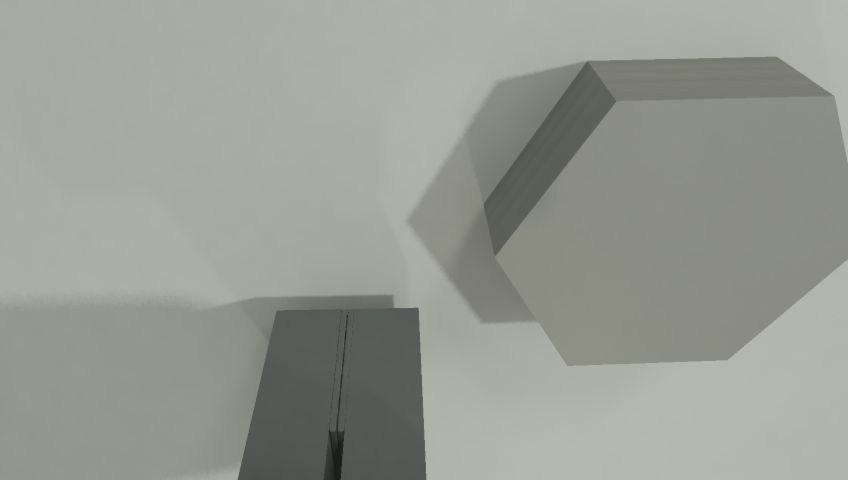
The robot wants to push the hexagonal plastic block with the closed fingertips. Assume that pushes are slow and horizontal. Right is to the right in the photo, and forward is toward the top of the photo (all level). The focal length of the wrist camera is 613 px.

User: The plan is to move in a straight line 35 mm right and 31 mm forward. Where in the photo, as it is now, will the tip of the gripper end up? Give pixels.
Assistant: [550, 213]

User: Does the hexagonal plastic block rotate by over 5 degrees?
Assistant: Yes
